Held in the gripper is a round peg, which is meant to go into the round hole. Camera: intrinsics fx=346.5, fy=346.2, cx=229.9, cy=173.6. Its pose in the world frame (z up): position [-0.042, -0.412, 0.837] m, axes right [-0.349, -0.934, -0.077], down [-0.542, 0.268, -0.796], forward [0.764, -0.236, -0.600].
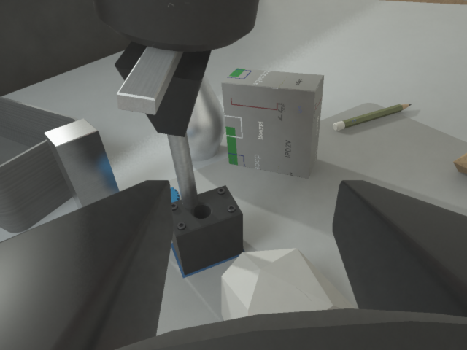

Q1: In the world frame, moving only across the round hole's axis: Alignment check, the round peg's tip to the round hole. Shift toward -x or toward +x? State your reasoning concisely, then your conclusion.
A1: Move to the right ≈ 6.3 mm, along [-0.18, -0.98, -0.03]
Move further from the camera ≈ -7.7 mm, along [0.98, -0.18, 0.11]
x: 6.3 × -0.18 + -7.7 × 0.98 = -8.7 mm
So: -x
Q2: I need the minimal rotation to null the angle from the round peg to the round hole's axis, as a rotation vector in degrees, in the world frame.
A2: [1, 1, 0]
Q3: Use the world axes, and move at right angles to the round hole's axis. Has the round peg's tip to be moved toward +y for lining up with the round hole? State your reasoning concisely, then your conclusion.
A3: Move to the right ≈ 6.3 mm, along [-0.18, -0.98, -0.03]
Move further from the camera ≈ -7.7 mm, along [0.98, -0.18, 0.11]
y: 6.3 × -0.98 + -7.7 × -0.18 = -4.8 mm
So: no
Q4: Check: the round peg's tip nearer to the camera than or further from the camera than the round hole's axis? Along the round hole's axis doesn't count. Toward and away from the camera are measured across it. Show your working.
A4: Leading end at [190, 202], round hole at [201, 210]
Gap along the axis ≈ 0.9 mm
Pushed straight in, it lands at [190, 203]
Its miss has a component of 8.8 px further from the camera
Scale that way ≈ 1.15 px/mm
Offset = 8.8 / 1.15 = 7.7 mm
So: further
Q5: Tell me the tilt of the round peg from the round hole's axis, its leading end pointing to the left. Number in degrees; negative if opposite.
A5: -1
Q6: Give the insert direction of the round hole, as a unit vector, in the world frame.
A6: [0.12, 0.00, -0.99]
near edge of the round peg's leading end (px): [191, 208]
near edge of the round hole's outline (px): [202, 217]
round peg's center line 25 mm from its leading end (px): [185, 175]
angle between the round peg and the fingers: 10°
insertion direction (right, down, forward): [0.03, 0.73, 0.68]
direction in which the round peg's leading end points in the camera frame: [0.05, 0.72, 0.70]
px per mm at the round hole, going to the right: 1.6
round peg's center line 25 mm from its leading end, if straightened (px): [186, 174]
